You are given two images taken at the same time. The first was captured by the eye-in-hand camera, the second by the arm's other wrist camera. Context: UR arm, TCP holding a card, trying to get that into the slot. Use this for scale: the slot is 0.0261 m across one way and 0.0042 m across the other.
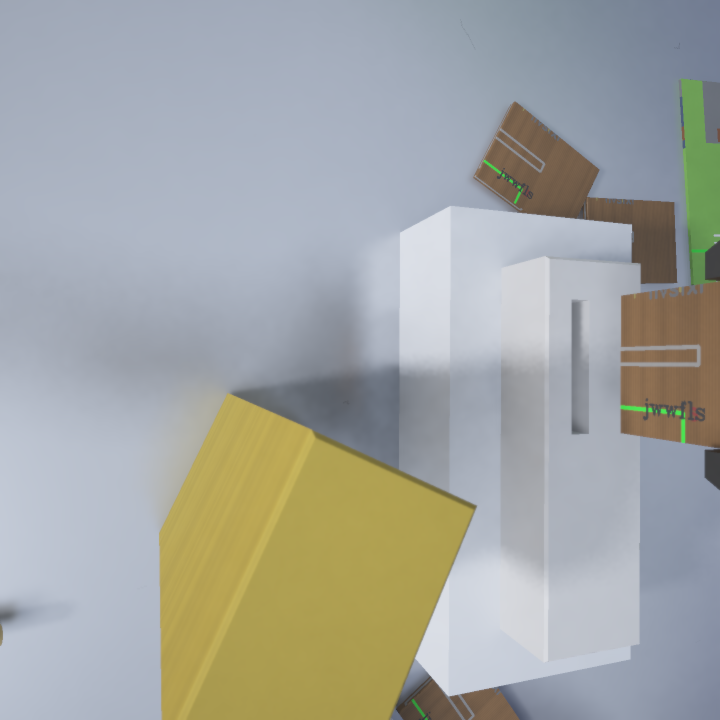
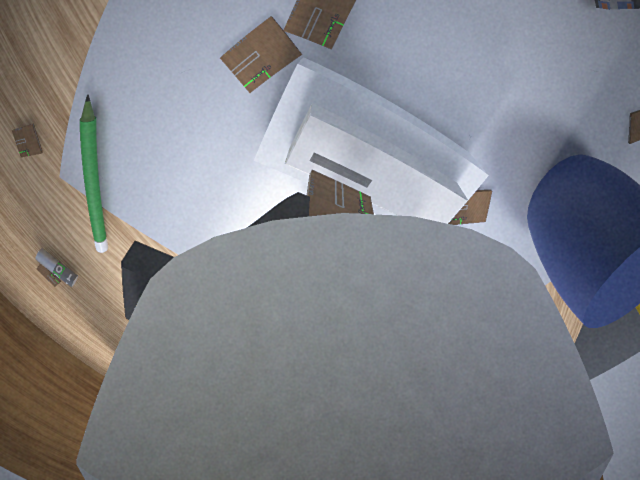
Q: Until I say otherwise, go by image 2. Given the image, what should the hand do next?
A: It's lined up and straight, so guide it straight in.
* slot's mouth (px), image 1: [580, 367]
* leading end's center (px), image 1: [624, 364]
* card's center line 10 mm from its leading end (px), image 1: [671, 364]
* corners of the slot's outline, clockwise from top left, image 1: [571, 299], [589, 300], [588, 433], [571, 434]
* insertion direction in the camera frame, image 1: [-0.33, 0.00, 0.94]
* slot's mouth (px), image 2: [341, 170]
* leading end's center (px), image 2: [340, 184]
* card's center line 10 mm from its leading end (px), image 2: [341, 200]
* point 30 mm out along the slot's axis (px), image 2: [344, 214]
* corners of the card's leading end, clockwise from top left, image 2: [311, 168], [370, 196], [367, 200], [309, 173]
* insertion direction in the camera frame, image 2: [0.03, -0.64, 0.77]
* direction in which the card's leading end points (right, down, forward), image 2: [0.03, -0.64, 0.77]
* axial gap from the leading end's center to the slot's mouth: 11.6 mm
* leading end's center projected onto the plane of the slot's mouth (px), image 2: [340, 170]
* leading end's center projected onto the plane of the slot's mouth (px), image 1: [579, 364]
